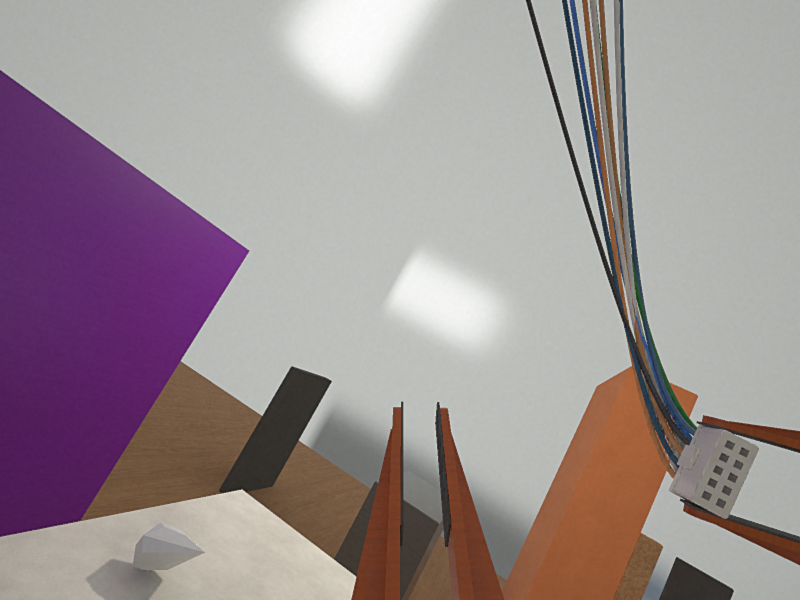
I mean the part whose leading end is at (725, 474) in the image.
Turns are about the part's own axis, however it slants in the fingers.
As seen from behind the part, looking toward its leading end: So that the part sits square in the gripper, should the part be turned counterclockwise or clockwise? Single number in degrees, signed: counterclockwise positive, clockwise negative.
-12

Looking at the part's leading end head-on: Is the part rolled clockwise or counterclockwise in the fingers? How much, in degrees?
clockwise, 12°

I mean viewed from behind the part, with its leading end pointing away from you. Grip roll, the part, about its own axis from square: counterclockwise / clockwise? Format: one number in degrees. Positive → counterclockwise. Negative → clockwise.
12

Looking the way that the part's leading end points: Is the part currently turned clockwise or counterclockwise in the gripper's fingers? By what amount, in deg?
counterclockwise, 12°
